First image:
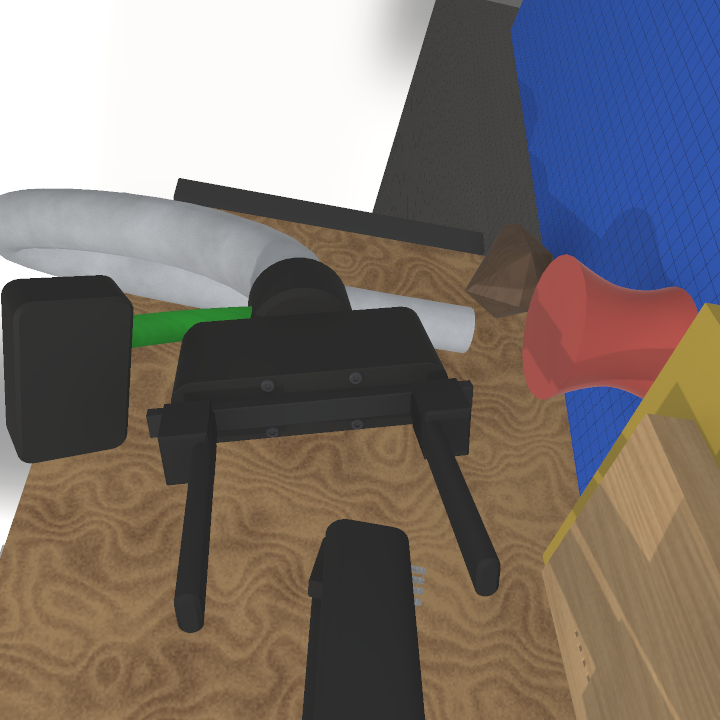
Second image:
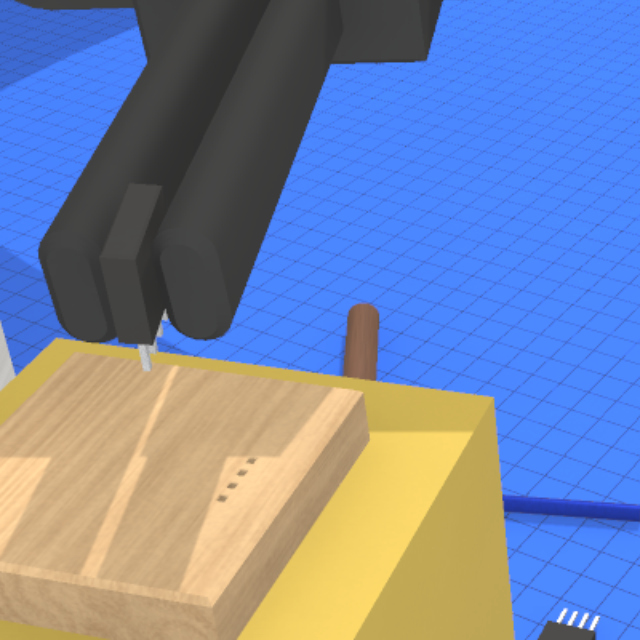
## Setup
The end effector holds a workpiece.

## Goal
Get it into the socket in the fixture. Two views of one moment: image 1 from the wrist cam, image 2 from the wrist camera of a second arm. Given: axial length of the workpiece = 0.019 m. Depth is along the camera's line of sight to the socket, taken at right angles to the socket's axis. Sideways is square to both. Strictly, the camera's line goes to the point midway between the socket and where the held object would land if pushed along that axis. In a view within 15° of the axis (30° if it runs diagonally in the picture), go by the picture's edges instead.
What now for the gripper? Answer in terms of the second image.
Swing the workpiece's back end 15 deg away from the viewer, pivoting on its leading end. Twist it 14 deg clockwise, as seen from its back end. Shift the workpiece 6 mm to the right and 7 mm away from the viewer. Then slide it straight in.
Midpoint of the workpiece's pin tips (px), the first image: [423, 586]
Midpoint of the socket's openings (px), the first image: [581, 654]
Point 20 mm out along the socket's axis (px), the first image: [465, 644]
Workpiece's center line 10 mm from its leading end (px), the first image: [365, 575]
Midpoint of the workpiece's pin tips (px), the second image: [156, 342]
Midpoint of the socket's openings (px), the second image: [236, 478]
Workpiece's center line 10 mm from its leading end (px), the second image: [143, 279]
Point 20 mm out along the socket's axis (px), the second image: [210, 344]
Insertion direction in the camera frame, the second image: [0.01, 0.86, 0.51]
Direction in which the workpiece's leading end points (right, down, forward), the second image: [-0.10, 0.71, 0.69]
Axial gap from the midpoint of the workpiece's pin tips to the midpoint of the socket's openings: 26 mm
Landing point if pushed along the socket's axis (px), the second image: [196, 526]
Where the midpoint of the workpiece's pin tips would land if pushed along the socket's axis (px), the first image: [569, 601]
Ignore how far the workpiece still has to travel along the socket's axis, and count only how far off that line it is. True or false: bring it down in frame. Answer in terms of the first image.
True
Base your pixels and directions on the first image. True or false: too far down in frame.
False
